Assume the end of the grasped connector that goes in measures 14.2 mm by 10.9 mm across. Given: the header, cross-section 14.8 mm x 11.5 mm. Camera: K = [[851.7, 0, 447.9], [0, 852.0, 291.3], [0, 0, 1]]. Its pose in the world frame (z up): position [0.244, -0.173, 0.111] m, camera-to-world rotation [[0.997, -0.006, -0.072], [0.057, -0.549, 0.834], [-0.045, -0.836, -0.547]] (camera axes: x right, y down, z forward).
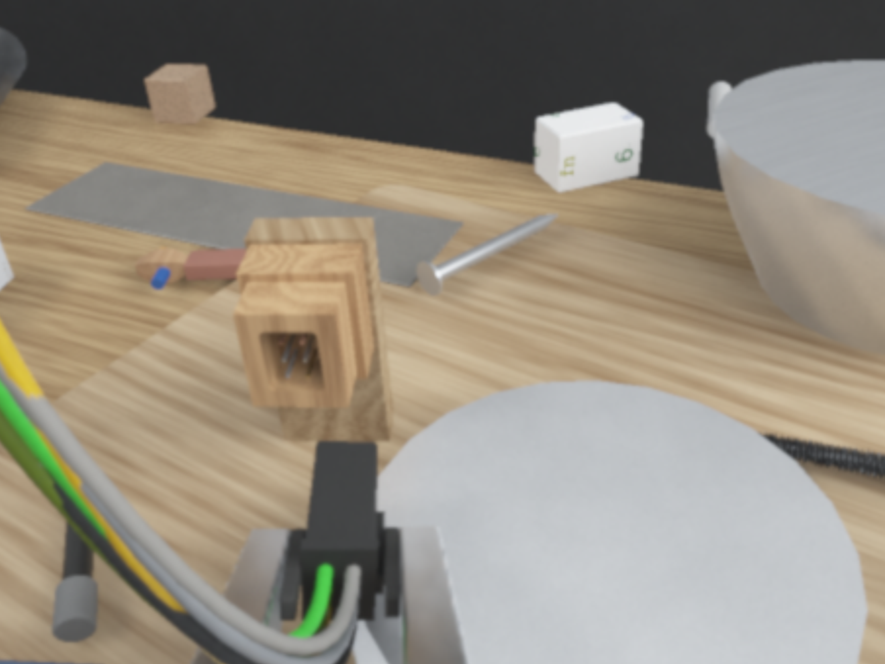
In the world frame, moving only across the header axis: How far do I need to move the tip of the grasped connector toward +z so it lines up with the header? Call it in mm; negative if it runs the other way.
6.9

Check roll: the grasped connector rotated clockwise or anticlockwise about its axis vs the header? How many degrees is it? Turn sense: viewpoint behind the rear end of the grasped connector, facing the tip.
clockwise, 7°

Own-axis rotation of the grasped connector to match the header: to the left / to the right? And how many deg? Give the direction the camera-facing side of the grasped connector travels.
left, 7°

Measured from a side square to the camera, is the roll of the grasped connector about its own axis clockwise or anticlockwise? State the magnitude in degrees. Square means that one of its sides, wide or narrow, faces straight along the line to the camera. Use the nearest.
anticlockwise, 2°

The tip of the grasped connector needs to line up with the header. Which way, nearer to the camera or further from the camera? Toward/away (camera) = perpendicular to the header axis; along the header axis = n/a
nearer

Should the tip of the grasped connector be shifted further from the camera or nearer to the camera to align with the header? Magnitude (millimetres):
nearer, 2.1 mm

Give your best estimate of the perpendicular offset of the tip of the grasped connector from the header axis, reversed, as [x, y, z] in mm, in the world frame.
[-13.6, 0.0, 6.9]

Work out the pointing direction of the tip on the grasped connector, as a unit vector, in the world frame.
[-0.12, 0.99, -0.06]

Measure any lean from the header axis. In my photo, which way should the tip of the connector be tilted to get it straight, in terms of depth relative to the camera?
Toward the camera

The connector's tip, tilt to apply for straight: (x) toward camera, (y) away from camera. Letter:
x

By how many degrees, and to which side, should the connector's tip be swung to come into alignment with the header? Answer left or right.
5 degrees, right

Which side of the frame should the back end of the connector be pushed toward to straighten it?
Left

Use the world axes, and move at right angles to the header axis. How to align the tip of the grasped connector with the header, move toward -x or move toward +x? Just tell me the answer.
-x
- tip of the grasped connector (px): (346, 471)
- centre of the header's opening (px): (292, 362)
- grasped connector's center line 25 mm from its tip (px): (339, 581)
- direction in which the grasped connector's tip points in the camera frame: [-0.06, -0.49, 0.87]
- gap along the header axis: 22.7 mm
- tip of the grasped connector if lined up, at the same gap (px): (265, 442)
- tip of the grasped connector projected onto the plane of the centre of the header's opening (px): (364, 389)
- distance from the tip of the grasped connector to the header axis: 15.3 mm
